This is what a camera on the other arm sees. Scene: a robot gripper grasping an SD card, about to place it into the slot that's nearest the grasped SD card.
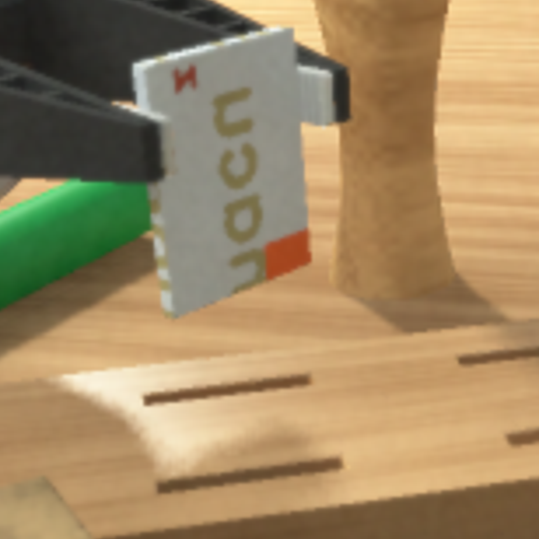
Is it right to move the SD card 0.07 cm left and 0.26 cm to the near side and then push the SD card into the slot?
No. Roll the SD card 35 degrees clockwise, as seen from its back end. Then make that move, and guide it straight in.
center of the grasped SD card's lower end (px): (240, 289)
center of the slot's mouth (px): (251, 473)
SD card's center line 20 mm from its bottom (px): (225, 140)
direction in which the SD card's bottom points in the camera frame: [0.05, 0.90, 0.44]
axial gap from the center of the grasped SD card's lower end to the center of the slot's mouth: 2.62 cm
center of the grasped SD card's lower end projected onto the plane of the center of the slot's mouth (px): (255, 464)
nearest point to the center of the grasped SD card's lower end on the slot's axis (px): (235, 297)
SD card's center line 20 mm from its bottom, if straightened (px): (227, 140)
